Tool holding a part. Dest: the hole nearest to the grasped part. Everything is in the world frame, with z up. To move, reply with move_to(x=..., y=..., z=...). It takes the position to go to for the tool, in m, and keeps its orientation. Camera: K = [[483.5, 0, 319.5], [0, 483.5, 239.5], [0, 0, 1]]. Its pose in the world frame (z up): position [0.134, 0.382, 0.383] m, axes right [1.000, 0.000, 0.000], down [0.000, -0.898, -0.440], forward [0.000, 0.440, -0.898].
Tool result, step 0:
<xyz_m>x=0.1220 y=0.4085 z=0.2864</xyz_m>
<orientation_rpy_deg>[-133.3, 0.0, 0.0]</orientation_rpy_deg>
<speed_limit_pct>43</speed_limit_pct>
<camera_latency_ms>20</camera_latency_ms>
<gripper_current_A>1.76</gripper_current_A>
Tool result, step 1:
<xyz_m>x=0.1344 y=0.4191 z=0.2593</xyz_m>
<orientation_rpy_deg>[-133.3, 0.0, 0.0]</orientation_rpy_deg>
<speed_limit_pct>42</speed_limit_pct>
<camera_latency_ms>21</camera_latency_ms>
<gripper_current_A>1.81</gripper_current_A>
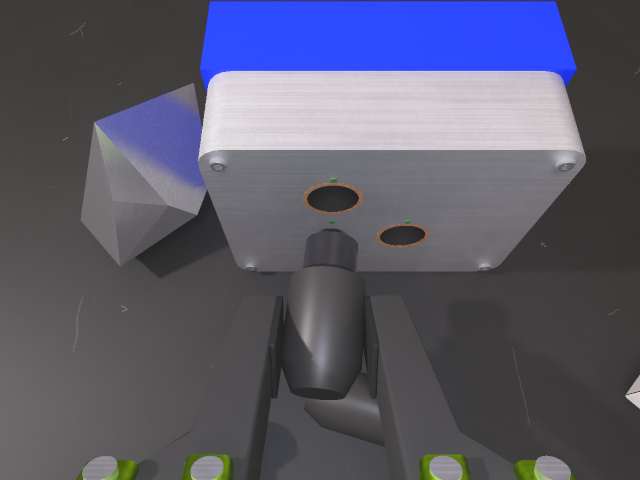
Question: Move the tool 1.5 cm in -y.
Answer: move_to(x=0.1344, y=0.4041, z=0.2593)
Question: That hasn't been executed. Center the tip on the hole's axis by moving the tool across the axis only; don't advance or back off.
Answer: move_to(x=0.1347, y=0.4191, z=0.2603)
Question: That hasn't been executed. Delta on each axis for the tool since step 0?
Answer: x=0.0124 y=0.0106 z=-0.0271
